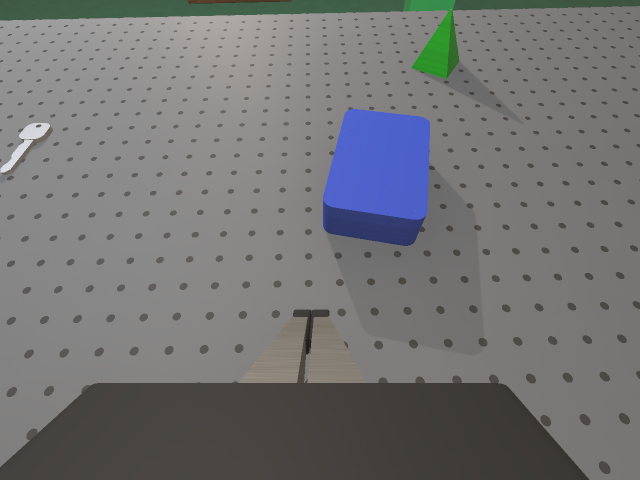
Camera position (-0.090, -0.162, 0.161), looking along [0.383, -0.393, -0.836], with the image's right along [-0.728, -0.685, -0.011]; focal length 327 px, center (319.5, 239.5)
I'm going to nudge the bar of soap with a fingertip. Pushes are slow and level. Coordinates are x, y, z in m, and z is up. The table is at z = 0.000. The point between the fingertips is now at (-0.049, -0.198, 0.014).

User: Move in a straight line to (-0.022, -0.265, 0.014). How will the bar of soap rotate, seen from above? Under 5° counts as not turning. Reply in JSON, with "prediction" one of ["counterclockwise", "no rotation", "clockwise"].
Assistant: {"prediction": "no rotation"}

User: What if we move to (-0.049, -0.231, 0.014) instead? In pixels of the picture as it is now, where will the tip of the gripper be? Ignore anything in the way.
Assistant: (356, 270)

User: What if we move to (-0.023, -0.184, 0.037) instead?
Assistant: (243, 279)
